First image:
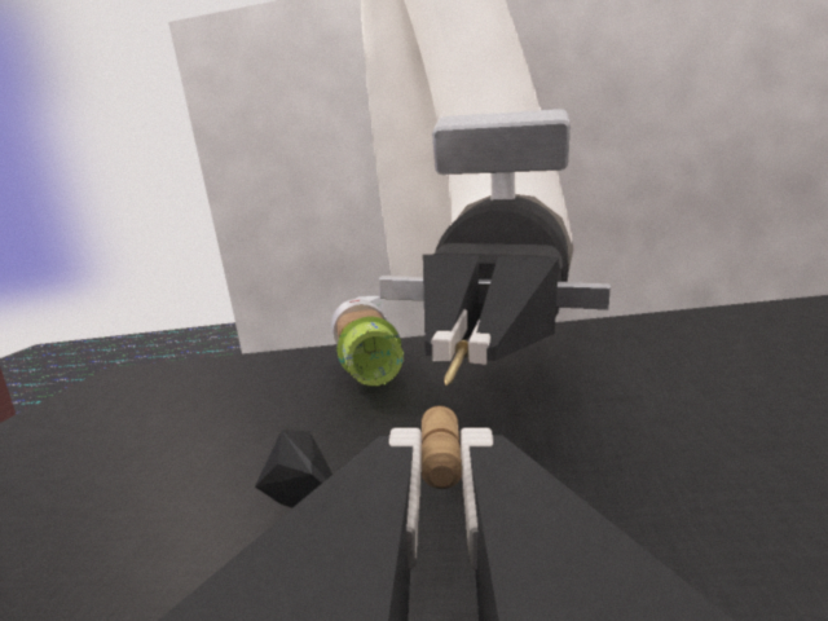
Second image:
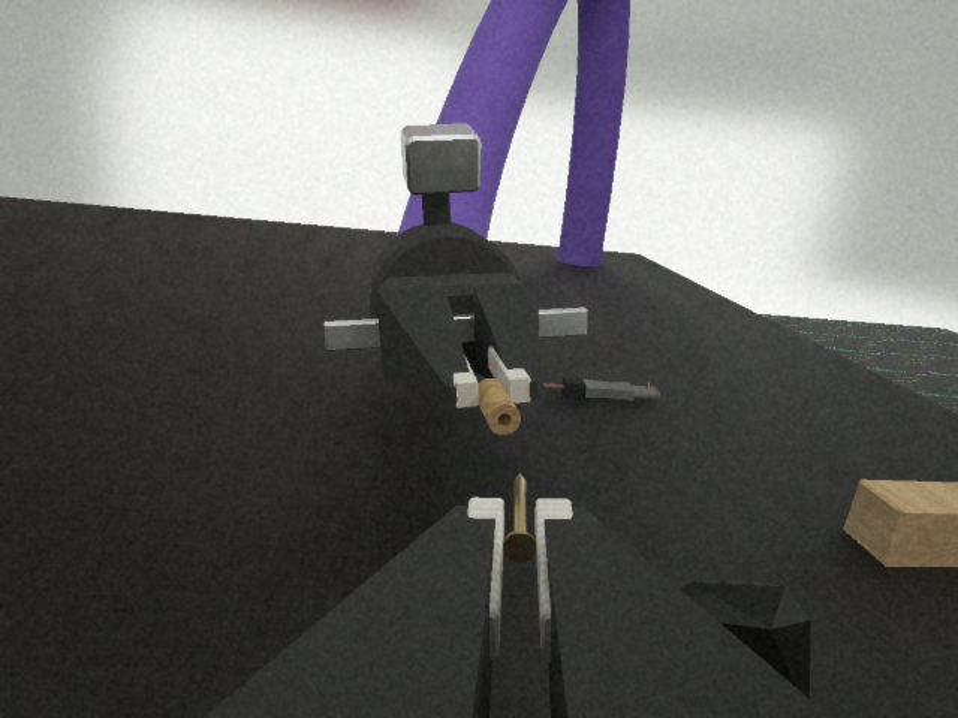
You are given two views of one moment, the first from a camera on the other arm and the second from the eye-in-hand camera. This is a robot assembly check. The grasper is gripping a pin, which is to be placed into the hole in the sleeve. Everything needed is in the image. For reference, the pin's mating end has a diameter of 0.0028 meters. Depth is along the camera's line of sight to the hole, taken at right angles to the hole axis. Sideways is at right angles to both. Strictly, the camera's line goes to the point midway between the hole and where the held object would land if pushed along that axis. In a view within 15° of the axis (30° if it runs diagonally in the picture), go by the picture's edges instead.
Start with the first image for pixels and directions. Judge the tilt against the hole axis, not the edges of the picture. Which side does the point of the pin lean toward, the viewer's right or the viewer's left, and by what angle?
The viewer's left, 14°
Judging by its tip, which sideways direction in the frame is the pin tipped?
Left
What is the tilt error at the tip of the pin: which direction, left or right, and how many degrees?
Left, 14°
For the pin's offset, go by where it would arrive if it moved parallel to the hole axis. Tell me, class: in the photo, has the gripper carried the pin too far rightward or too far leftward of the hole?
It has carried it too far rightward.
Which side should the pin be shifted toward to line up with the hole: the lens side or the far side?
the lens side
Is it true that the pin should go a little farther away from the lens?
No
